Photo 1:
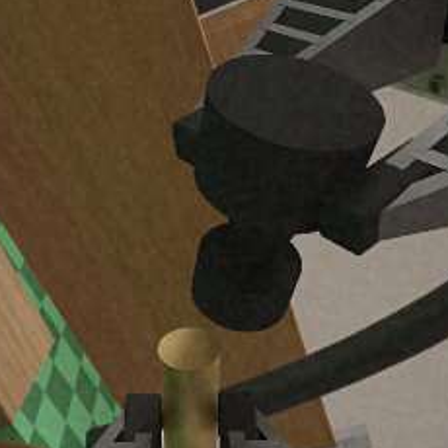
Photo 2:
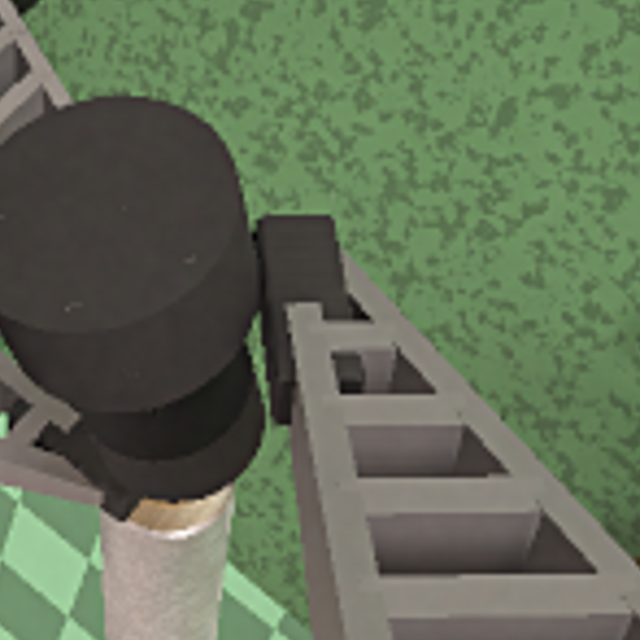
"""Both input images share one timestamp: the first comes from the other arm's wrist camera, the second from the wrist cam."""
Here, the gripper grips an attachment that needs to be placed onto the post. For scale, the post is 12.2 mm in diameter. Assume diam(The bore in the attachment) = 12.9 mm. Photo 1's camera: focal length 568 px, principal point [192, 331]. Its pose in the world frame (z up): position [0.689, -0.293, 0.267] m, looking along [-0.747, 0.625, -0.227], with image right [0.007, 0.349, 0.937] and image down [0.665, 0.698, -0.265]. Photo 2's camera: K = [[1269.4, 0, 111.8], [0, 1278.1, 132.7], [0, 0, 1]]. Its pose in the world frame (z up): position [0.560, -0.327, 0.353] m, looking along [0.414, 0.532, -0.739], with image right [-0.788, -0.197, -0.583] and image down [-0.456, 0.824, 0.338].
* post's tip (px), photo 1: [189, 348]
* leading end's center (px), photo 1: [239, 294]
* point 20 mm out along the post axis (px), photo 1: [188, 264]
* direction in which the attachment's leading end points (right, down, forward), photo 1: [-0.13, 0.63, 0.77]
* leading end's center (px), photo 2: [180, 422]
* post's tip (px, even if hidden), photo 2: [170, 350]
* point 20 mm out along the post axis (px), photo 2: [174, 256]
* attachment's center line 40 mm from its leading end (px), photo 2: [100, 217]
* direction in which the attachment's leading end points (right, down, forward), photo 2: [0.22, 0.63, 0.74]
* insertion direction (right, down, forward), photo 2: [0.02, 0.66, 0.75]
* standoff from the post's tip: 6.4 mm
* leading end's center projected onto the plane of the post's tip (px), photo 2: [179, 448]
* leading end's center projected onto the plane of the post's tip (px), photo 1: [237, 319]
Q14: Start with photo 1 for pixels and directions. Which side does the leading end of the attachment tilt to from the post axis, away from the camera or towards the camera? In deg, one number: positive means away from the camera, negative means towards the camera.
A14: 9
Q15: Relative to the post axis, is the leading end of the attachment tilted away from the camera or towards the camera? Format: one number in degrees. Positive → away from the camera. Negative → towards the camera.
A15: 9
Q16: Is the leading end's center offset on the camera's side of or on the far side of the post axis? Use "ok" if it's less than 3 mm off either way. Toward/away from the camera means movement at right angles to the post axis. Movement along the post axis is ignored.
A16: far side
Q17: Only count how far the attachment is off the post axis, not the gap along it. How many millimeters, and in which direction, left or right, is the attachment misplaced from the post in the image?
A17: 9.7 mm, right
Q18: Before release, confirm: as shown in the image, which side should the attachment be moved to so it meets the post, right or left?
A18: Left
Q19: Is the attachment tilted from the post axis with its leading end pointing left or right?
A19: left
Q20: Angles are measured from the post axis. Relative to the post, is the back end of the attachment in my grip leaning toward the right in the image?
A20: Yes
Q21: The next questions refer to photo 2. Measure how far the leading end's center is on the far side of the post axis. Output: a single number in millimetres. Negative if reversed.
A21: -13.3
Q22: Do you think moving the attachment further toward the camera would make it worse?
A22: Yes
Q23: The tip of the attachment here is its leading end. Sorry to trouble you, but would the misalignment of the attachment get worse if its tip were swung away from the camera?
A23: Yes
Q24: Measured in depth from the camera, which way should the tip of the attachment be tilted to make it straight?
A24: Toward the camera
